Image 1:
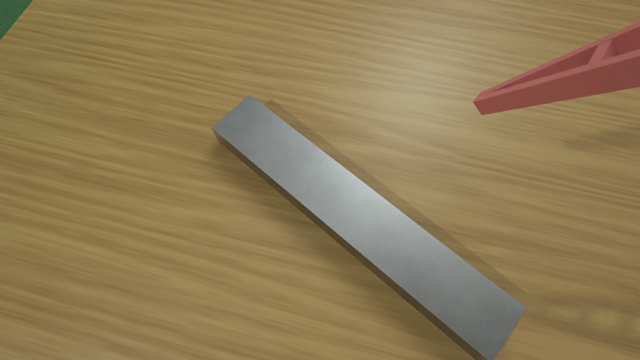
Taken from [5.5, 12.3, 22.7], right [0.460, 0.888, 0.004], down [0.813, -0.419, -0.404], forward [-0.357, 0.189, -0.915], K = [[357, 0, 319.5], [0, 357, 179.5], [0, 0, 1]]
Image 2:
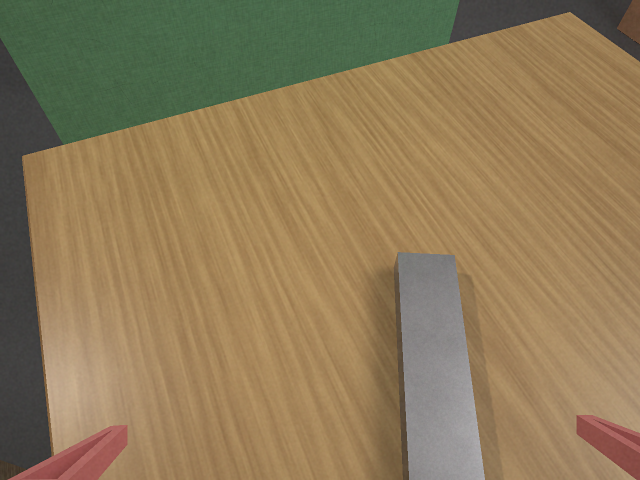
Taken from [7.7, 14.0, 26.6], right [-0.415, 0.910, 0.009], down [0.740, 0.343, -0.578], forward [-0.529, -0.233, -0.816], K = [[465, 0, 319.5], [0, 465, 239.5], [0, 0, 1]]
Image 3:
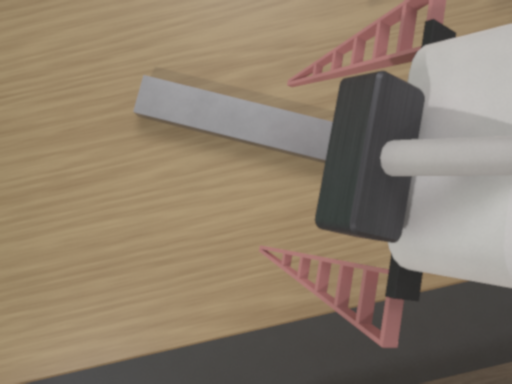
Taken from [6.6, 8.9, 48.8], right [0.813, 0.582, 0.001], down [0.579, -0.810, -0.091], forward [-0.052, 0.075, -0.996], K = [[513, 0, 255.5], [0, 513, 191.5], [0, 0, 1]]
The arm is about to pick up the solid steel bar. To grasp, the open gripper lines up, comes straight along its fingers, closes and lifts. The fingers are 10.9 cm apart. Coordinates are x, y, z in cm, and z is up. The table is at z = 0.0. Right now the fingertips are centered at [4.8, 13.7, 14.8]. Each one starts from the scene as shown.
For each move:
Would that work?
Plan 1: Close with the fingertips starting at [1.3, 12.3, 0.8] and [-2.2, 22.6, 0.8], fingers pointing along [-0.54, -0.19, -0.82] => Yes.
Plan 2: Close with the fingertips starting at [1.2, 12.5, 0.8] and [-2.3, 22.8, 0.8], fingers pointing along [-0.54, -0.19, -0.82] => Yes.
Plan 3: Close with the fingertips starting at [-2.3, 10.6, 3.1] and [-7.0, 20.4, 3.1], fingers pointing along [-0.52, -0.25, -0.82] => No.
